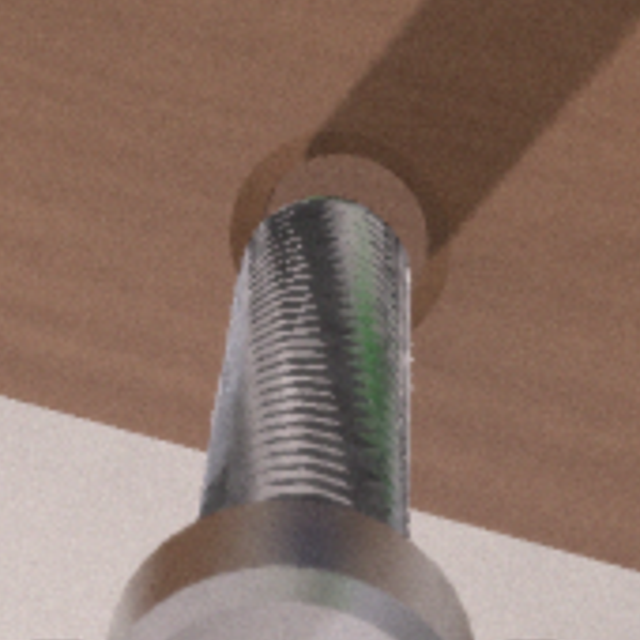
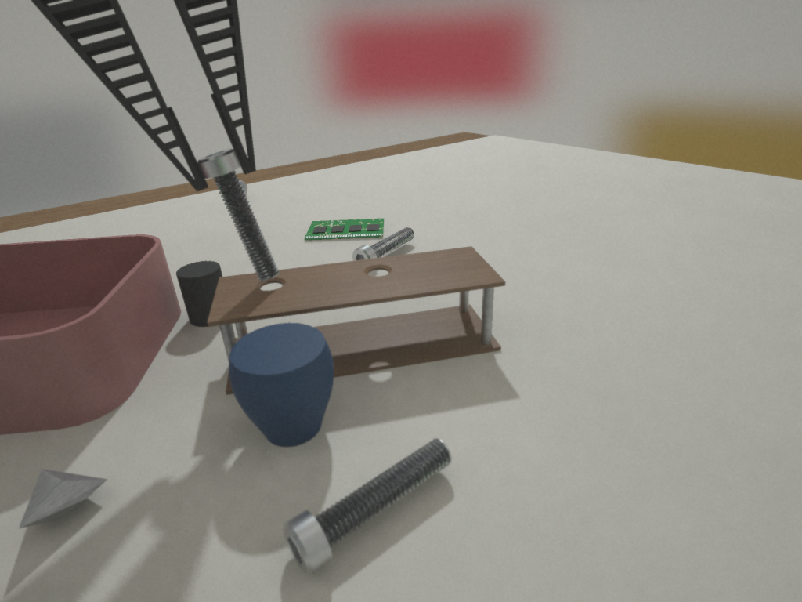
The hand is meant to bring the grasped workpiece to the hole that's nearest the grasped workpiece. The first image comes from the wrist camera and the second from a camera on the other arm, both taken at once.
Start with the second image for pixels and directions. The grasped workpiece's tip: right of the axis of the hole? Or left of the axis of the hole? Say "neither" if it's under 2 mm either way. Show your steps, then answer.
Tip at x=269, y=276, hole at x=271, y=283
Gap along the axis ≈ 3.4 mm
Pushed straight in, it lands at x=270, y=283
Its miss has a component of 0.1 px left
Scale that way ≈ 2.27 px/mm
Offset = 0.1 / 2.27 = 0.0 mm
Answer: neither
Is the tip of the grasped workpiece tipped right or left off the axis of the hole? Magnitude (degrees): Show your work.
Tip at x=269, y=276
50 mm back along its center line: x=221, y=169
If it were straight, that would be at x=248, y=164
The difference has a component of 27.6 px left
At about 2.57 px/mm, that's 27.6 / 2.57 = 10.7 mm
Its tail end leans asin(10.7 / 50) = 12° that way, so its tip points right
Answer: Right, 12°
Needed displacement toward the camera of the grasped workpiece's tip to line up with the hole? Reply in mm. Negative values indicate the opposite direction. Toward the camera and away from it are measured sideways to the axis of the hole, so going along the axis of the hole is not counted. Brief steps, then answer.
The second image: tip at x=269, y=276, hole at x=271, y=283
The first image: tip at x=325, y=273, hole at x=339, y=244
Let g be the gap along the axis, d the offset away from the second image's camera, and s the offset to the right in the second image
s ≈ -0.1 mm
In the second image it looks 3.5 mm out along the axis: 0.91 g + 0.41 d = 3.5
In the first image it looks 1.8 mm out along the axis: 0.33 g + 0.76 d + 0.56 s = 1.8
Solving: g = 3.4 mm, d = 1.0 mm
Answer: +1.0
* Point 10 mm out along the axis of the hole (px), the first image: x=297, y=287
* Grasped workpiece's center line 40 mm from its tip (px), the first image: x=299, y=576
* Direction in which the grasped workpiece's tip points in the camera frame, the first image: [0.00, -0.45, 0.90]
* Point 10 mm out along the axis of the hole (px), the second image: x=267, y=263
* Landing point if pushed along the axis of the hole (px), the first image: x=338, y=259
